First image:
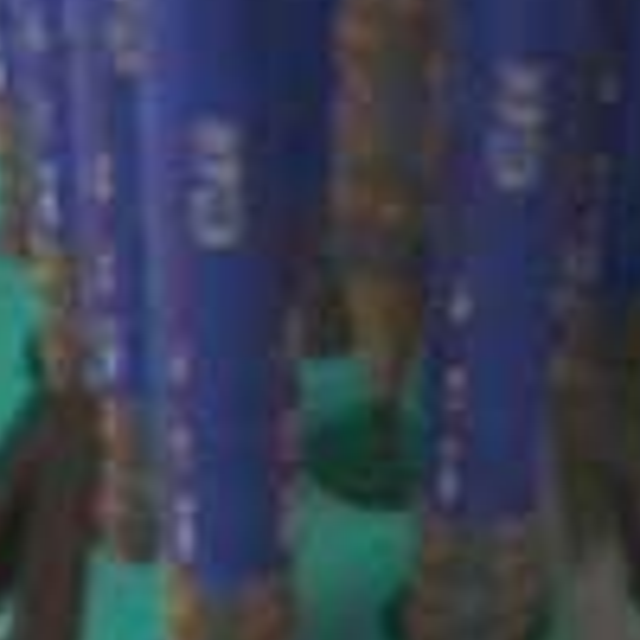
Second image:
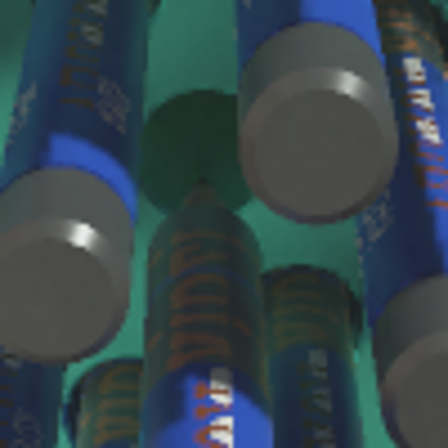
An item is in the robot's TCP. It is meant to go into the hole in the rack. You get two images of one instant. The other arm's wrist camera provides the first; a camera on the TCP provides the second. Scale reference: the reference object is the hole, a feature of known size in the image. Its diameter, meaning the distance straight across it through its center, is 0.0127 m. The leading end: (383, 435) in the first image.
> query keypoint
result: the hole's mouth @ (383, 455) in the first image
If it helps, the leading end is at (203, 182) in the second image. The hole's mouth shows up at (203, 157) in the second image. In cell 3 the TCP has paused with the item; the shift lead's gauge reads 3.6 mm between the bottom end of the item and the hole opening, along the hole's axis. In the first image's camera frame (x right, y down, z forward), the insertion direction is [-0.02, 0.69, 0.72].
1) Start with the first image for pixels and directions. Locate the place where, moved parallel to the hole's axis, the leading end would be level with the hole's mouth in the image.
(381, 465)
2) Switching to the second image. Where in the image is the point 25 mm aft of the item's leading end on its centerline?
(204, 277)
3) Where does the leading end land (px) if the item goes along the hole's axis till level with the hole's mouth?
(203, 170)
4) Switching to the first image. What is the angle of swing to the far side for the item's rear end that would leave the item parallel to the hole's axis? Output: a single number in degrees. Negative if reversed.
0
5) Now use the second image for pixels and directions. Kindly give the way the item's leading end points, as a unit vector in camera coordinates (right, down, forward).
[-0.01, -0.56, 0.83]
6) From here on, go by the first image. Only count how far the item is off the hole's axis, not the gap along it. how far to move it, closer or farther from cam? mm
farther, 1.2 mm
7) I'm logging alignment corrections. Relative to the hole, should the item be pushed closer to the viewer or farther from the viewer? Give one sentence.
It should be pushed farther from the viewer.
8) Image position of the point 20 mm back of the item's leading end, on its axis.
(394, 250)
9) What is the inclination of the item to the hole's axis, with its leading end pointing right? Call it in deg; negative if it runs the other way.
0
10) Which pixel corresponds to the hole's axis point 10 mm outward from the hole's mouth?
(388, 368)
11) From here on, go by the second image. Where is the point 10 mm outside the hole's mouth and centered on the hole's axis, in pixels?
(202, 192)
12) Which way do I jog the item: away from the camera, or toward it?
toward
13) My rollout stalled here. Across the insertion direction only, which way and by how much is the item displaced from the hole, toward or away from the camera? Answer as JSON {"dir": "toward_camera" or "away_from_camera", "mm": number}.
{"dir": "away_from_camera", "mm": 1.2}
